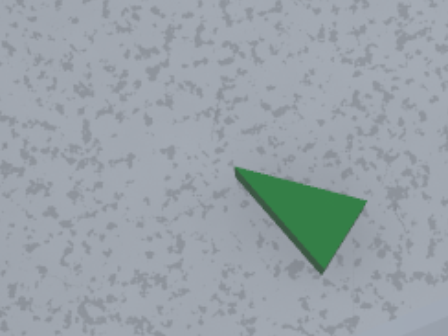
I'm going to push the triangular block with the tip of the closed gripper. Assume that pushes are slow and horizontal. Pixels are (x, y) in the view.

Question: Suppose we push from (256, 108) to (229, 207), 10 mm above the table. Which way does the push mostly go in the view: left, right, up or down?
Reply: down

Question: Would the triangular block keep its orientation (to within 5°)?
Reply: No
